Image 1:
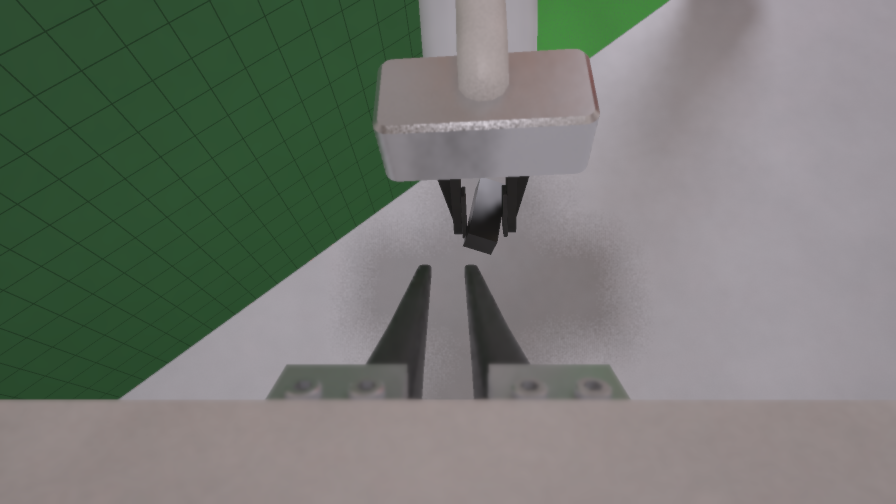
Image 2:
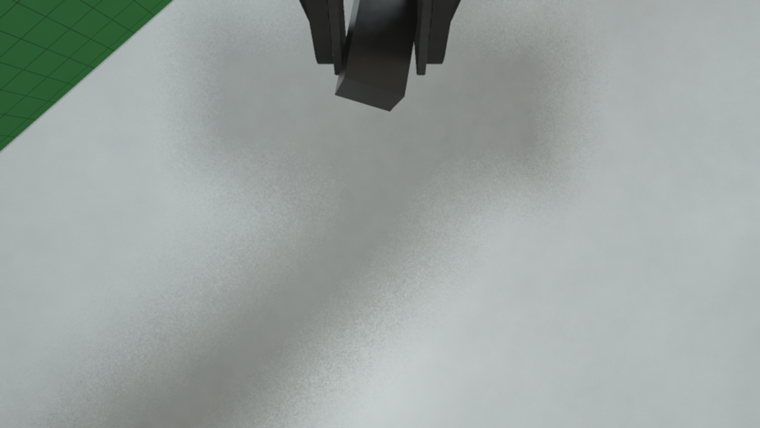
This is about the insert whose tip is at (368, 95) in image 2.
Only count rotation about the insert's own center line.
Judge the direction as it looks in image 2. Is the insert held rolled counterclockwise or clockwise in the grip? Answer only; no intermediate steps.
Clockwise
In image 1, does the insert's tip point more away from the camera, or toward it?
Toward
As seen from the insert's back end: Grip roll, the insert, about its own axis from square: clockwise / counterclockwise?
Counterclockwise
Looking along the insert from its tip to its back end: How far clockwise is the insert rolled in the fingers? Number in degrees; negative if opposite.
+18
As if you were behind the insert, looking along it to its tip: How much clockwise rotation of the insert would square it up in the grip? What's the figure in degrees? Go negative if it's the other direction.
+18
